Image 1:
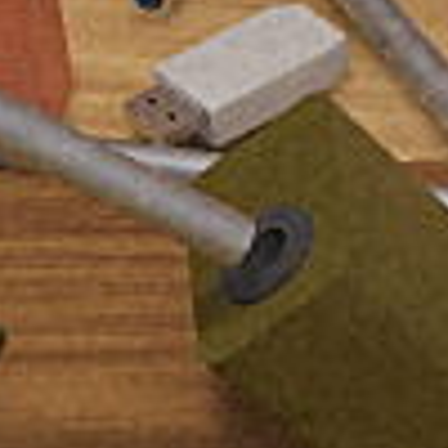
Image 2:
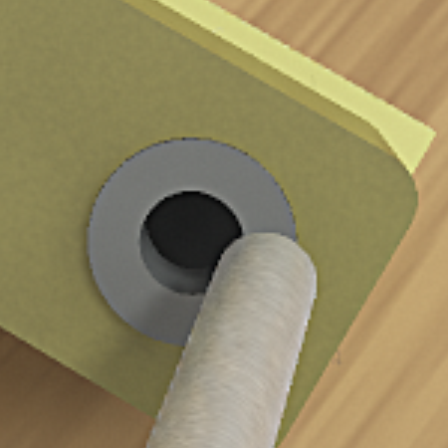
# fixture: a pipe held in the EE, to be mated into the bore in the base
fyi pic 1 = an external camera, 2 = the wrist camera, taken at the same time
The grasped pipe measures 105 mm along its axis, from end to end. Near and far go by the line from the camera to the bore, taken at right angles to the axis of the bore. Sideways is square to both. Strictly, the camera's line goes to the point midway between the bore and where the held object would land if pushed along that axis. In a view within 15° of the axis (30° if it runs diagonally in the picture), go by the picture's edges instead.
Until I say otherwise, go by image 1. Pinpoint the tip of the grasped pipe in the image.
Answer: (238, 242)
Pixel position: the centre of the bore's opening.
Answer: (263, 252)
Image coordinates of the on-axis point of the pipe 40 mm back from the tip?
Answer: (23, 133)
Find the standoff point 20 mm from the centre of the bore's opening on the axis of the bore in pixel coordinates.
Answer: (180, 180)
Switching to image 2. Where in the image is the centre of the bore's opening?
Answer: (191, 243)
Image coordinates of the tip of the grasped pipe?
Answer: (266, 279)
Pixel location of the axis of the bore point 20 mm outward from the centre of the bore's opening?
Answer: (187, 274)
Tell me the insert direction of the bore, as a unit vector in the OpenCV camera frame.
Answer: [0.15, 0.00, 0.99]
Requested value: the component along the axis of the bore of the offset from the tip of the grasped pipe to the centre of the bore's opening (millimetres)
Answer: 9 mm
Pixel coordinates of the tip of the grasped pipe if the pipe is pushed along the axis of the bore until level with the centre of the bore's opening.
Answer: (265, 266)
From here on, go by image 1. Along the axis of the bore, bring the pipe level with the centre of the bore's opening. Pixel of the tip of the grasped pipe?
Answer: (274, 273)
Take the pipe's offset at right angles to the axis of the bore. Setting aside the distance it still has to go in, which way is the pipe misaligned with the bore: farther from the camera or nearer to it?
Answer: Nearer
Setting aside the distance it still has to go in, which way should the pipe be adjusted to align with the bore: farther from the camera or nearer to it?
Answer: Farther
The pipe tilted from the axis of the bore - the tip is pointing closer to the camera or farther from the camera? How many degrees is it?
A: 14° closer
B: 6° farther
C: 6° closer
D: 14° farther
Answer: C
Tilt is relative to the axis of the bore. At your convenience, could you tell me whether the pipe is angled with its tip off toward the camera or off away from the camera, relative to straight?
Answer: Toward
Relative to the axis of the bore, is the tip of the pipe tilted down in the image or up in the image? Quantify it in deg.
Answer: up, 13°
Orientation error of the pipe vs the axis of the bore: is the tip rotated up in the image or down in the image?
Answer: up
